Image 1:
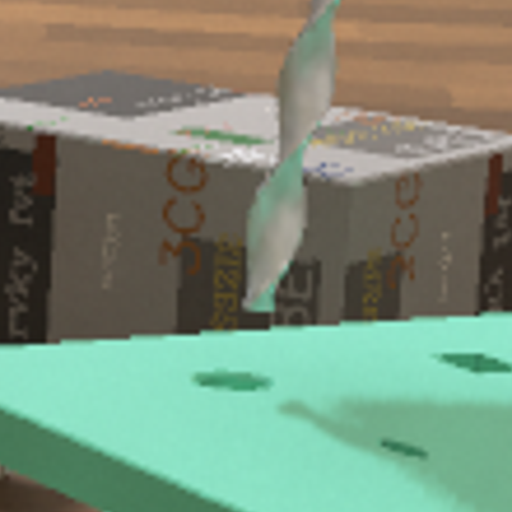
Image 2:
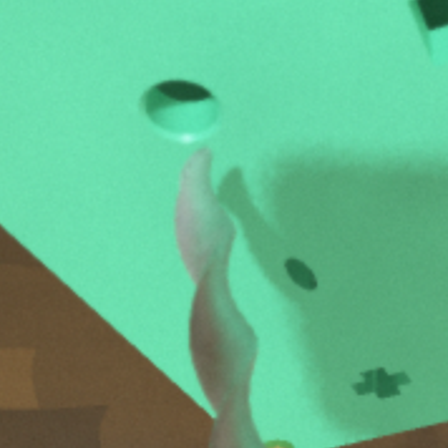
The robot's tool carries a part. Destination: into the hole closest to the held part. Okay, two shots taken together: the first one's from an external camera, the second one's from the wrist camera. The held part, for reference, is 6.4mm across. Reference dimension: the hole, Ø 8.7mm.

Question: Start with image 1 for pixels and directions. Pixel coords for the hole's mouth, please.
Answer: (231, 380)
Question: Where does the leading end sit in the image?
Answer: (256, 309)
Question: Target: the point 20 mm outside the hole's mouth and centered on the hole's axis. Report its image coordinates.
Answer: (243, 206)
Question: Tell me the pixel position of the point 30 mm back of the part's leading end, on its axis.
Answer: (314, 47)
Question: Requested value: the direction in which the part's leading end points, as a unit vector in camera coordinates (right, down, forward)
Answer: [-0.21, 0.97, 0.13]
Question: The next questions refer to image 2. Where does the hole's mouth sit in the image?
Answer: (181, 111)
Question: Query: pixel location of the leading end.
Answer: (196, 168)
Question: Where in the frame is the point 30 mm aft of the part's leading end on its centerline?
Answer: (228, 369)
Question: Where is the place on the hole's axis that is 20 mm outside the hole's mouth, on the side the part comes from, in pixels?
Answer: (167, 240)
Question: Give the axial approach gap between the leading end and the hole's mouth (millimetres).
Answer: 8.4 mm
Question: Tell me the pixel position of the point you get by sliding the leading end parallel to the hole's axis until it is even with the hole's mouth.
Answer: (200, 118)
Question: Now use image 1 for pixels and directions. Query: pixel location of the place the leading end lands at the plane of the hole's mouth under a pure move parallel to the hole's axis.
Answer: (251, 383)
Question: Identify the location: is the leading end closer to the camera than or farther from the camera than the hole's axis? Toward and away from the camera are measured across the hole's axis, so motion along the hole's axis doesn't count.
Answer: closer
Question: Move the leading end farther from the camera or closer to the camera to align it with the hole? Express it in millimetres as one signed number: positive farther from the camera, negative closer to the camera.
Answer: 0.6
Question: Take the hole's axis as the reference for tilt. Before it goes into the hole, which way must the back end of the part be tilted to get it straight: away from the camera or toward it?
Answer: The back end must be tilted 8.3° toward the camera.
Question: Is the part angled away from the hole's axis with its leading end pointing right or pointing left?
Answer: left
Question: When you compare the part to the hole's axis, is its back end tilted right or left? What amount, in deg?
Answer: right, 8.6 deg
